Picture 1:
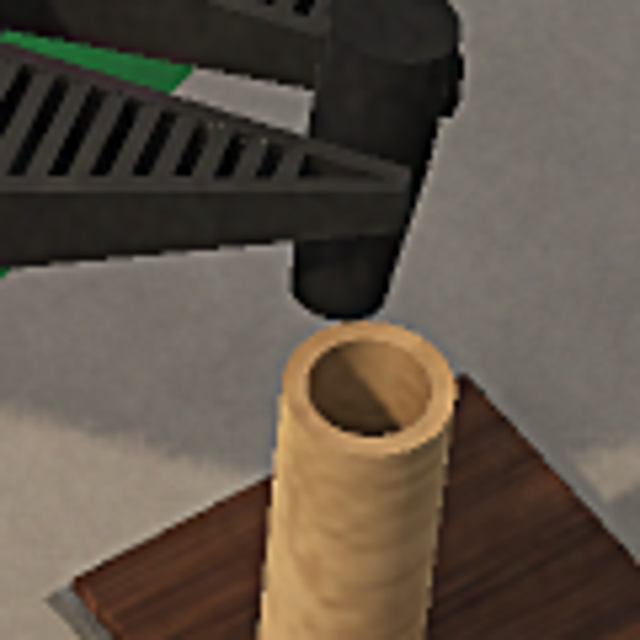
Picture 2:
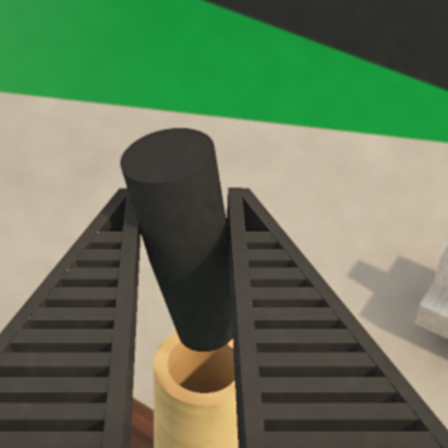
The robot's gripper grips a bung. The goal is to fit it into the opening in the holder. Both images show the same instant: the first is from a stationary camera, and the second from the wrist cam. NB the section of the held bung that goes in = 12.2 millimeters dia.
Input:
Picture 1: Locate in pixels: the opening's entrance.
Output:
[369, 387]

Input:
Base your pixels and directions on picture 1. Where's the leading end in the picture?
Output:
[338, 290]

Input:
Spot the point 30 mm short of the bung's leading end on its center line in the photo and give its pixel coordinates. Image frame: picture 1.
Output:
[388, 50]

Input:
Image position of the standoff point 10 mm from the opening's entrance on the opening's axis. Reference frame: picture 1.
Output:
[376, 323]

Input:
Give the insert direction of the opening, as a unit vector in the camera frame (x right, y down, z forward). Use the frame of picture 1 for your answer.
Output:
[-0.05, 0.61, 0.79]

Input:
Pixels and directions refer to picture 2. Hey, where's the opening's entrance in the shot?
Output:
[203, 363]

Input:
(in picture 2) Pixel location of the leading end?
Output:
[207, 329]

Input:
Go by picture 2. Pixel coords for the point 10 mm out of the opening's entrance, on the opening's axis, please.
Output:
[205, 324]

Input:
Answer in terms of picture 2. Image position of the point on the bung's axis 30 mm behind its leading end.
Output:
[172, 176]

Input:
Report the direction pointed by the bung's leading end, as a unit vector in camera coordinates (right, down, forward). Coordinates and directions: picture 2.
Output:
[0.18, 0.79, 0.59]

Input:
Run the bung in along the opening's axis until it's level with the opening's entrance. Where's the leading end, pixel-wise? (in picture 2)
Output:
[204, 383]

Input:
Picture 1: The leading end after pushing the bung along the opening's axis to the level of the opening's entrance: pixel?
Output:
[329, 376]

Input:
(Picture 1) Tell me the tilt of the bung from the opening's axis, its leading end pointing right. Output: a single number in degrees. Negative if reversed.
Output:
-5

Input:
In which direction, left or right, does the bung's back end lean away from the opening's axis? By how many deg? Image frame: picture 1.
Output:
Right, 5 degrees

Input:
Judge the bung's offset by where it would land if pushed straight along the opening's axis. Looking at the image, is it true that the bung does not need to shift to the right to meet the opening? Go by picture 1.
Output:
No

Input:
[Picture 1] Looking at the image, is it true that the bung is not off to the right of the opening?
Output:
Yes

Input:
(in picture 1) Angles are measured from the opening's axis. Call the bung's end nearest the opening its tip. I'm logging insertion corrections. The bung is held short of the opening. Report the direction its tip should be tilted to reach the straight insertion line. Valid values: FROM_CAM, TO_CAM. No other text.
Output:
FROM_CAM

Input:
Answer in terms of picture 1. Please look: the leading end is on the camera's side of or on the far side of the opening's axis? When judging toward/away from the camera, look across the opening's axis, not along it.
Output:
Far side

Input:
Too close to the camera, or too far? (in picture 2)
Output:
Too close.
